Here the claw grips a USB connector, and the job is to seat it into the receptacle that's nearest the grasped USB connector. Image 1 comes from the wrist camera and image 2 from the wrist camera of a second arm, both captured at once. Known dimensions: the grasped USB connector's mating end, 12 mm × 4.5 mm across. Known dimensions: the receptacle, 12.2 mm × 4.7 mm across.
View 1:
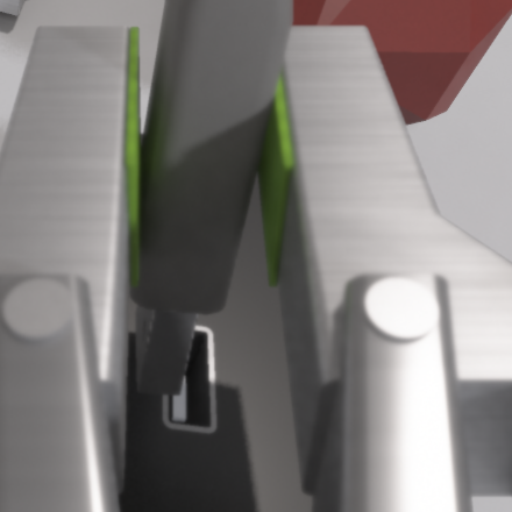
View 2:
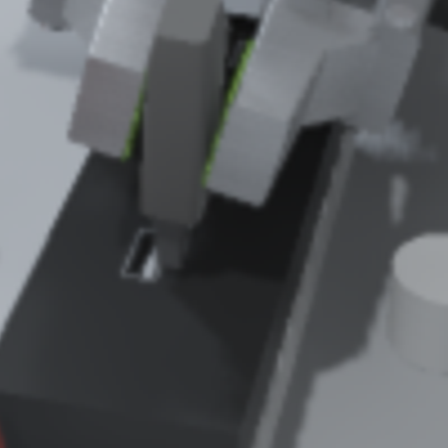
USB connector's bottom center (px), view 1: (156, 353)
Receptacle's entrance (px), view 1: (188, 375)
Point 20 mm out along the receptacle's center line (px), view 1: (238, 263)
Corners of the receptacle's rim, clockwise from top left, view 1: (168, 326), (207, 331), (211, 428), (168, 423)
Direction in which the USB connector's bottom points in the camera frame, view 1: [-0.15, 0.87, 0.48]
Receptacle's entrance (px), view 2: (148, 253)
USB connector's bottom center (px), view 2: (176, 239)
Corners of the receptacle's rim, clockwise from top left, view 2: (143, 229), (171, 233), (153, 279), (124, 274)
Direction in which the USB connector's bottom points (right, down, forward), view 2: [-0.02, 0.71, 0.70]
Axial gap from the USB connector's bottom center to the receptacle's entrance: 3.5 mm
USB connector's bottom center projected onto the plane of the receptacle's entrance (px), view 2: (175, 257)
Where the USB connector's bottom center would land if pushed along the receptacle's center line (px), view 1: (149, 371)
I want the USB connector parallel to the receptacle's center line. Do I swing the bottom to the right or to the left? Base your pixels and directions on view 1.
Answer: Left
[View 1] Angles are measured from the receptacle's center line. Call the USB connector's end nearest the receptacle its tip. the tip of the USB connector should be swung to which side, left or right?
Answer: left
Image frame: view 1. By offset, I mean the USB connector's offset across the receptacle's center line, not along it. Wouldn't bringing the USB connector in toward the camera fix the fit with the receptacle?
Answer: No
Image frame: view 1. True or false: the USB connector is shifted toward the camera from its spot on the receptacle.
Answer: True
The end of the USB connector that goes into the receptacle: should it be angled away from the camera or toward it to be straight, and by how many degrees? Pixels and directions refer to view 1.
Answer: Away from the camera, 10°
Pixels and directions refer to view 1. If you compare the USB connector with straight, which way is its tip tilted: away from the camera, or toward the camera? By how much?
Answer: Toward the camera, 10 degrees
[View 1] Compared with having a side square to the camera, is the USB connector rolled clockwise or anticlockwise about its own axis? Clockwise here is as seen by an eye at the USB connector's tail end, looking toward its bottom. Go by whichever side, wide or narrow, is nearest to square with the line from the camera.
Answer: Anticlockwise
